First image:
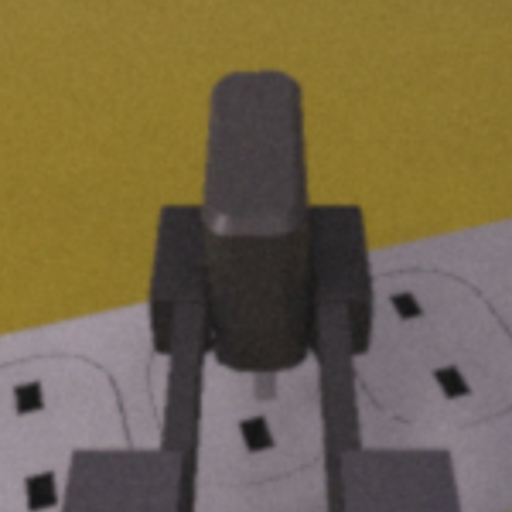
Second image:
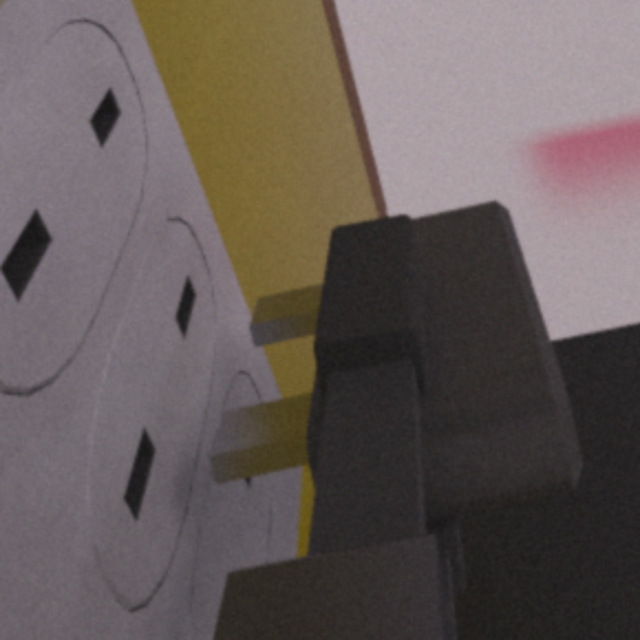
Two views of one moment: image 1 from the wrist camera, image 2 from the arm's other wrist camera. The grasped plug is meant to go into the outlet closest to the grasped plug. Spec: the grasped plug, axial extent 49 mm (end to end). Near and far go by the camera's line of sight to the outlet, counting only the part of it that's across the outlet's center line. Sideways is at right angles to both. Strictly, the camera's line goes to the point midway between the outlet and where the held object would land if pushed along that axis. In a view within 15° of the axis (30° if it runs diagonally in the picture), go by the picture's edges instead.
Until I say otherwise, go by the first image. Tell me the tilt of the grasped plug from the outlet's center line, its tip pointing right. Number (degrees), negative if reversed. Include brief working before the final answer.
Tip at (266, 343)
30 mm back along its center line: (260, 226)
If it were straight, that would be at (262, 226)
The difference has a component of 2.6 px left
At about 5.81 px/mm, that's 2.6 / 5.81 = 0.4 mm
Its rear end leans asin(0.4 / 30) = 1° that way, so its tip points right
So: 1

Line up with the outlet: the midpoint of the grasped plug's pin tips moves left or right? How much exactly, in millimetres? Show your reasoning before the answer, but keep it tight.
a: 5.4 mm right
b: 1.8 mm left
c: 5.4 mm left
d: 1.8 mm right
Tip at (266, 343), outlet at (240, 389)
Gap along the axis ≈ 9.0 mm
Pushed straight in, it lands at (266, 373)
Its miss has a component of 27.1 px right
Scale that way ≈ 5.03 px/mm
Offset = 27.1 / 5.03 = 5.4 mm
So: c

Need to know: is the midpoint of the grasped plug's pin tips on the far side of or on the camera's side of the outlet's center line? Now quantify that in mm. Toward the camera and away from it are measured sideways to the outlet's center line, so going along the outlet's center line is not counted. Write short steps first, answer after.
The first image: tip at (266, 343), outlet at (240, 389)
The second image: tip at (237, 377), outlet at (166, 379)
Let g be the gap along the axis, d the offset away from the first image's camera, and s the offset to the right in the first image
s ≈ 5.4 mm
In the first image it looks 8.5 mm out along the axis: 0.63 g + 0.78 d - 0.02 s = 8.5
In the second image it looks 10.9 mm out along the axis: 0.91 g + 0.31 d + 0.27 s = 10.9
Solving: g = 9.1 mm, d = 3.7 mm
So: far side, 3.7 mm

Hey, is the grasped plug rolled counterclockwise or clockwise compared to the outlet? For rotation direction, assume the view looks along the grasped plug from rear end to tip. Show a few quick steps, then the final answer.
Across its tip, its midline runs from (255, 343) to (276, 342)
Matched to the outlet, that would run from (256, 345) to (275, 340)
So it's rolled about 17° clockwise
So: clockwise
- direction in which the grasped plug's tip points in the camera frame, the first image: [0.04, 0.76, 0.65]
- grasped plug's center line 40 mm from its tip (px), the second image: (482, 324)
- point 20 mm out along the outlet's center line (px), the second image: (293, 353)
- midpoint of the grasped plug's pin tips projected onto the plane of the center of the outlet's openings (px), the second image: (182, 388)

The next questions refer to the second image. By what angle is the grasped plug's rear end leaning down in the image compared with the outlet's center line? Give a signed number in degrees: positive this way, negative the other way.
-1
